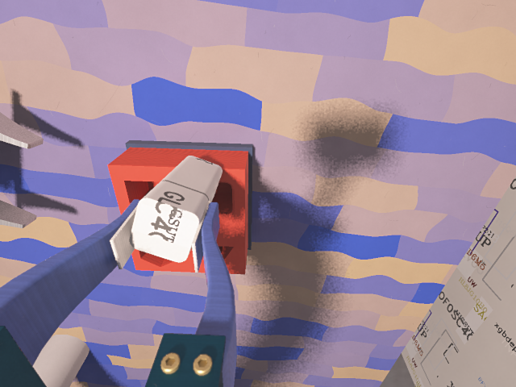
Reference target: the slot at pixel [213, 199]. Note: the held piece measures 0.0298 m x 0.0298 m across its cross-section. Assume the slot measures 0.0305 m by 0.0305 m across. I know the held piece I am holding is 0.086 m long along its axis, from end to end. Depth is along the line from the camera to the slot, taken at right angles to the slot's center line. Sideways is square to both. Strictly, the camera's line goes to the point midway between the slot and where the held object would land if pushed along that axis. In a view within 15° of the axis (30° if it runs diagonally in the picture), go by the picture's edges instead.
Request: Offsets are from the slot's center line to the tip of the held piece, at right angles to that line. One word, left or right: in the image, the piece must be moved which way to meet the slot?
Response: right
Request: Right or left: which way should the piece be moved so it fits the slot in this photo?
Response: right
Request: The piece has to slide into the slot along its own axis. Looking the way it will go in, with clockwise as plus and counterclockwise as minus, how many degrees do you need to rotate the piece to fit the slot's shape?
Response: -19.5°
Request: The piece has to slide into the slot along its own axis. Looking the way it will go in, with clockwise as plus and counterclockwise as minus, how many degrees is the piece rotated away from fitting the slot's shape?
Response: +19.5°
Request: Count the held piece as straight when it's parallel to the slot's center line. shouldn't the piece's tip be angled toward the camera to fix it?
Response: yes
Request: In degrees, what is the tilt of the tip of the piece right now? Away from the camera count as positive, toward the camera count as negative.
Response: +8.1°
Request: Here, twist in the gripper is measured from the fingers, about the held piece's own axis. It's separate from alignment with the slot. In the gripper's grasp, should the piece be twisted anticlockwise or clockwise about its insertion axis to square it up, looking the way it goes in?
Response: Anticlockwise
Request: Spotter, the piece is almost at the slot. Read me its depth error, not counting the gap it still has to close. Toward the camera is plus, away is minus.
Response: +16.3 mm
